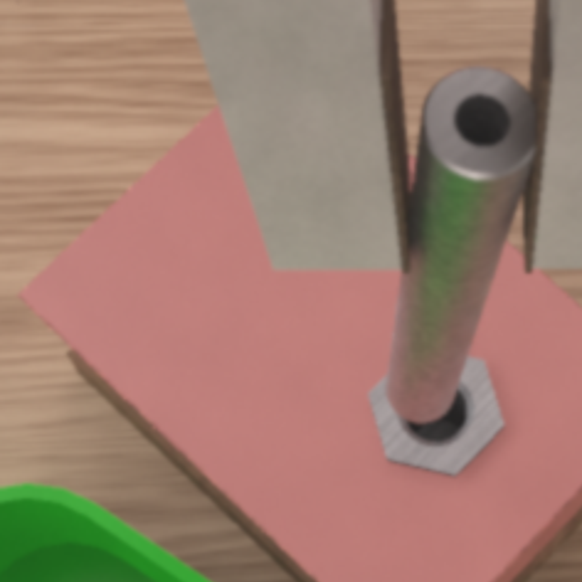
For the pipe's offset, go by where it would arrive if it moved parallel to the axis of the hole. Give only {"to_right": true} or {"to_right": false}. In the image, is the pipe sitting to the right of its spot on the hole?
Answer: {"to_right": false}
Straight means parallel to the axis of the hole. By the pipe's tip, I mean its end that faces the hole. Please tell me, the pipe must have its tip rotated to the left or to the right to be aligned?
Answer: To the right.
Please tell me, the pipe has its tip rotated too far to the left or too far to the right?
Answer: Too far to the left.
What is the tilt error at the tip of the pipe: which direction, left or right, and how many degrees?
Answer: Left, 6°
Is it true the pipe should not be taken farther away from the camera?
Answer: No
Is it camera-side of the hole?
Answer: Yes.
